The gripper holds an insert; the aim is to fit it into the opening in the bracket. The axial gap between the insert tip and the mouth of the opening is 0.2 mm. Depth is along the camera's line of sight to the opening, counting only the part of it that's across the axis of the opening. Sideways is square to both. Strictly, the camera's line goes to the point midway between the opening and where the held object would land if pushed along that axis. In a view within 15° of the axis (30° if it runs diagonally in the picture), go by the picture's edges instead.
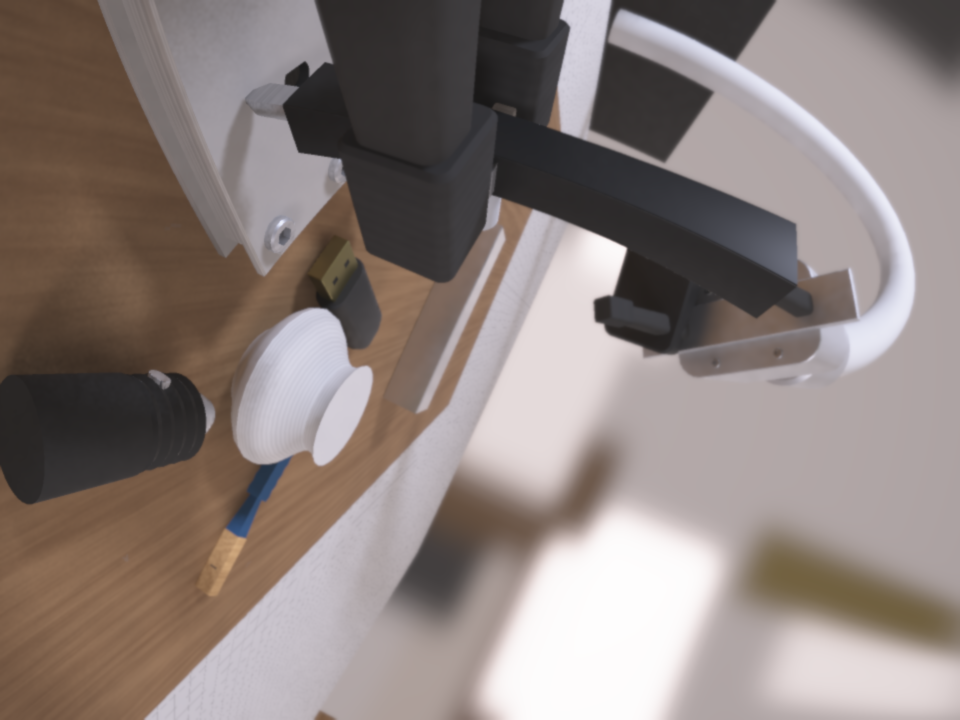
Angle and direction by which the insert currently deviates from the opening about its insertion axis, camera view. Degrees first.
5° counterclockwise
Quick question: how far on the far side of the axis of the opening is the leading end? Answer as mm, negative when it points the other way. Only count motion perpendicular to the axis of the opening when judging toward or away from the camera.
-8.6
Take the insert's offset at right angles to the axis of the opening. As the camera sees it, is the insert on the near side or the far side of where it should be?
the near side
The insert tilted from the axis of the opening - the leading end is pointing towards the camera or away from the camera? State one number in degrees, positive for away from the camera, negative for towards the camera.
-3
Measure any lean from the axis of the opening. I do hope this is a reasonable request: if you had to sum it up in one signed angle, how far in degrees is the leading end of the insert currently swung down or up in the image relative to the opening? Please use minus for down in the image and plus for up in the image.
-3°
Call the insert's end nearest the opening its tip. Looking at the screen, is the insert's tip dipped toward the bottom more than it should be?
Yes
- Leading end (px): (250, 97)
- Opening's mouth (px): (297, 77)
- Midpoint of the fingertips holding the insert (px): (467, 174)
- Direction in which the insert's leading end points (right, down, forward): [-0.93, -0.36, 0.07]
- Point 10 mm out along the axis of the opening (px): (353, 89)
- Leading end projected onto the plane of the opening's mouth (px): (248, 96)
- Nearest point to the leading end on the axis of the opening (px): (298, 77)
